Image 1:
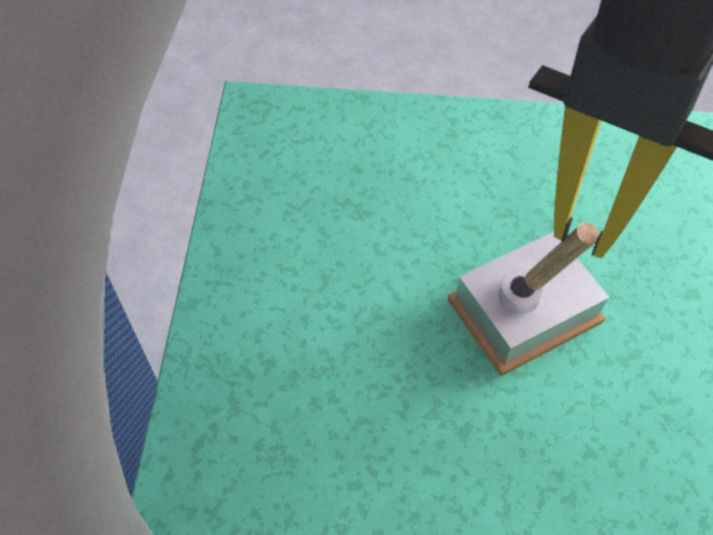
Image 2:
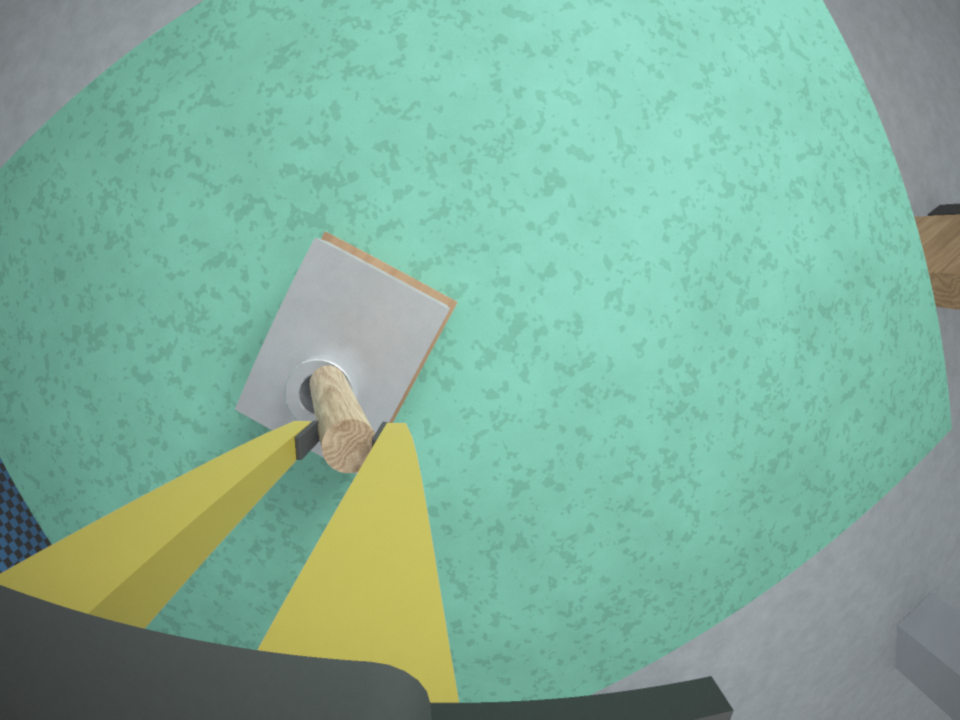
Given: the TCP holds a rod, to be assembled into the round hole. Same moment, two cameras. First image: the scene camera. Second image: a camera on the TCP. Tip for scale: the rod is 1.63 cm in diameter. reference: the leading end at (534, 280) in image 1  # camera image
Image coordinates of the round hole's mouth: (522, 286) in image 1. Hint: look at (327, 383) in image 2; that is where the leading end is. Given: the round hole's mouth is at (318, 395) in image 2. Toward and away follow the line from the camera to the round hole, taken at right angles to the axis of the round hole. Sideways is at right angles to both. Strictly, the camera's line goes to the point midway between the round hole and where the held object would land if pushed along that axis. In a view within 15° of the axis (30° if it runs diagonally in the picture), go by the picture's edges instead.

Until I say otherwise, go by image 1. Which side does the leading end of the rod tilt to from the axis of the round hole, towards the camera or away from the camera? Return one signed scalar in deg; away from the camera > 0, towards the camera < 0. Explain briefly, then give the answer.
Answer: Leading end at (534, 280)
50 mm back along its center line: (564, 254)
If it were straight, that would be at (548, 243)
The difference has a component of 2.9 px towards the camera
At about 1.13 px/mm, that's 2.9 / 1.13 = 2.6 mm
Its back end leans asin(2.6 / 50) = 3° that way, so its leading end points away from the camera
Answer: 3

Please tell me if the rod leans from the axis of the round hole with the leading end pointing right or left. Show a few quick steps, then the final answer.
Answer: Leading end at (534, 280)
50 mm back along its center line: (564, 254)
If it were straight, that would be at (548, 243)
The difference has a component of 18.2 px right
At about 1.43 px/mm, that's 18.2 / 1.43 = 12.7 mm
Its back end leans asin(12.7 / 50) = 15° that way, so its leading end points left
Answer: left

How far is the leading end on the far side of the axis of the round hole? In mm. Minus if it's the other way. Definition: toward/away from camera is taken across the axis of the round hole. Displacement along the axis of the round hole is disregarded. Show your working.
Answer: Image 1: leading end at (534, 280), round hole at (522, 286)
Image 2: leading end at (327, 383), round hole at (318, 395)
Let g be the gap along the axis, d the offset away from image 1's camera, and s the offset to the right in image 1
s ≈ 6.8 mm
In image 1 it looks 7.8 mm out along the axis: 0.55 g + 0.84 d - 0.01 s = 7.8
In image 2 it looks -6.5 mm out along the axis: 0.31 g - 0.58 d - 0.76 s = -6.5
Solving: g = 5.9 mm, d = 5.5 mm
Answer: 5.5

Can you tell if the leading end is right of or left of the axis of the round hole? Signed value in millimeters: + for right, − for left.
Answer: 6.8
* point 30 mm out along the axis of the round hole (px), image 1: (530, 265)
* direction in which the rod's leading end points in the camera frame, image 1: [-0.23, 0.39, 0.89]
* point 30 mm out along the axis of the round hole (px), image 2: (303, 412)
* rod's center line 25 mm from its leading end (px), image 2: (332, 396)
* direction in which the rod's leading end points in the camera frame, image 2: [-0.35, -0.17, 0.92]
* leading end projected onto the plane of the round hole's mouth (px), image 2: (330, 380)
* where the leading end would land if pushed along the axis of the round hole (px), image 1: (533, 283)
